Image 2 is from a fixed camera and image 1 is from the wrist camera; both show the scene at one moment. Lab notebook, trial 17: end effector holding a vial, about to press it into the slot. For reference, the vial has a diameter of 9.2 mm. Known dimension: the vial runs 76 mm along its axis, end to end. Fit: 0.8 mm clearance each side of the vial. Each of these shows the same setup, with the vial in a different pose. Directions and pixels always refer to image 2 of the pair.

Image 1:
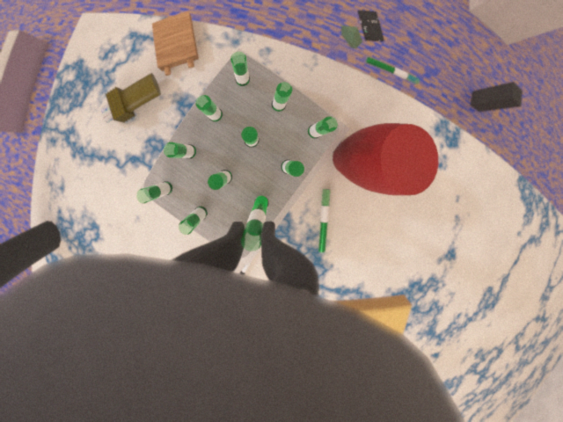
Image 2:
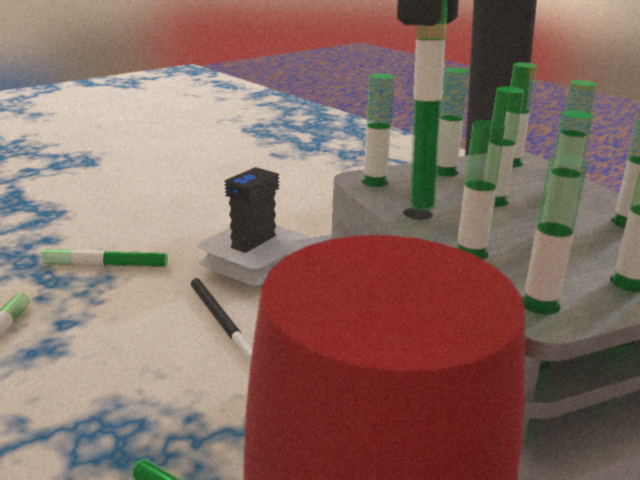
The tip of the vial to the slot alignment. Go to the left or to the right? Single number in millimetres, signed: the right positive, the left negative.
-1.5

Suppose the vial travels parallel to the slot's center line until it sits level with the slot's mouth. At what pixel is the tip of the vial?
(421, 214)

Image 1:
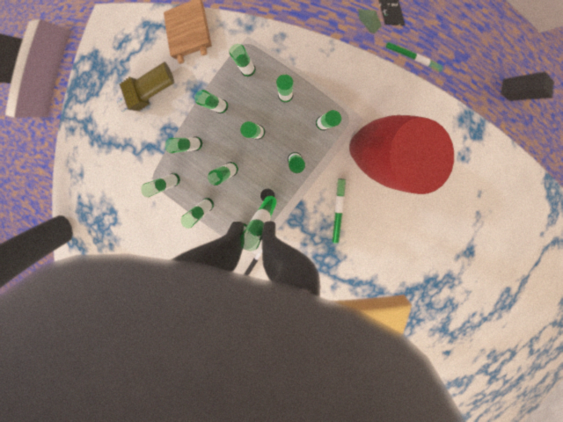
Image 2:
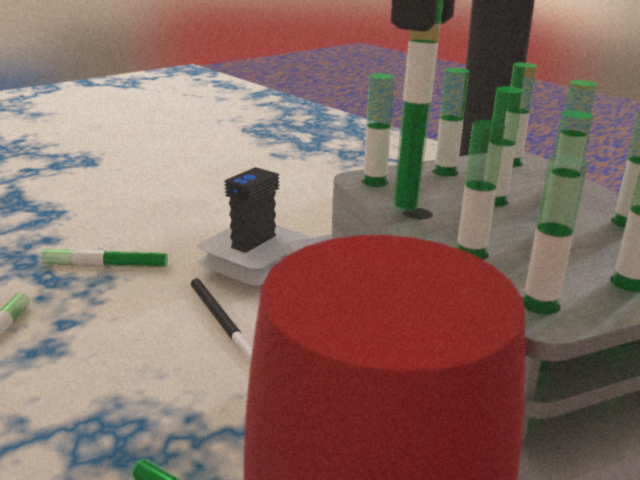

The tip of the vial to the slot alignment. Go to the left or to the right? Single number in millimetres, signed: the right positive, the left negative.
4.6

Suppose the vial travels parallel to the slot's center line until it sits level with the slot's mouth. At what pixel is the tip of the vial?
(404, 213)

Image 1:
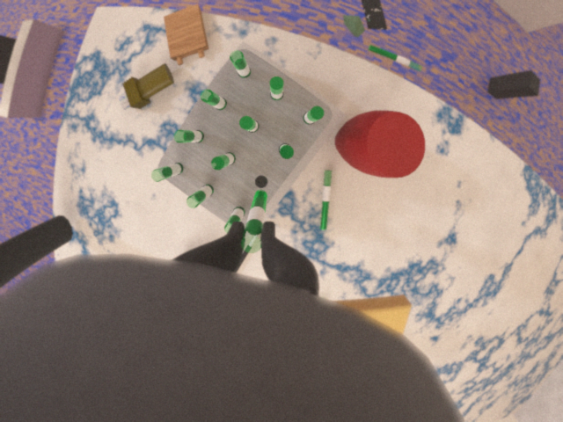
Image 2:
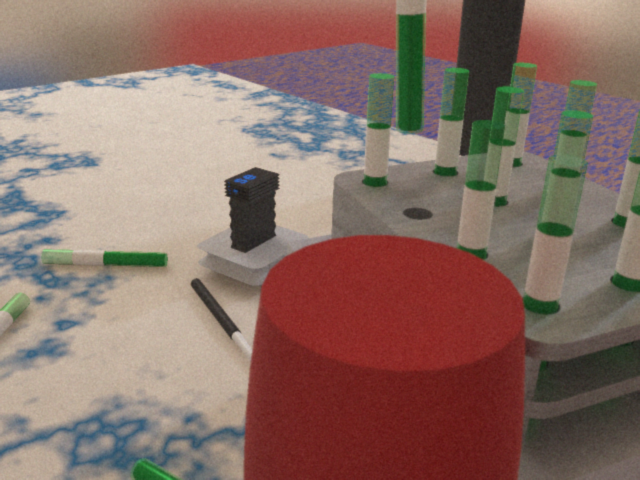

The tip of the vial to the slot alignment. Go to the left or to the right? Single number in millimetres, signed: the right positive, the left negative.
5.3

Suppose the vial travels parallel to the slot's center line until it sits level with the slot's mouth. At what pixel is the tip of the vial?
(403, 211)

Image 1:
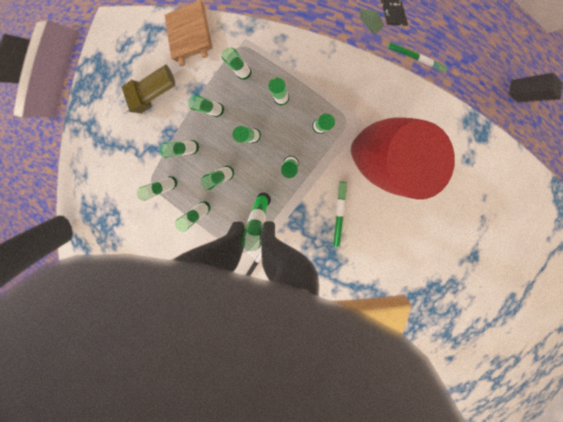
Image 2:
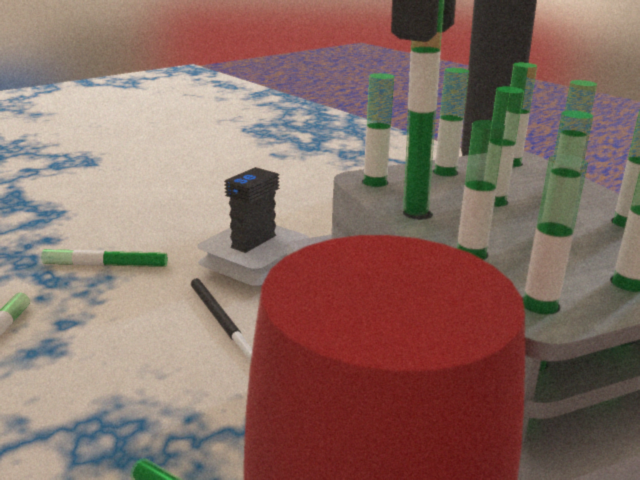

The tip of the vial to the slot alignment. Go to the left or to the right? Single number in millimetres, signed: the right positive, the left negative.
0.8

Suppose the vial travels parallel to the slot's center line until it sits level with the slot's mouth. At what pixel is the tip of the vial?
(415, 211)
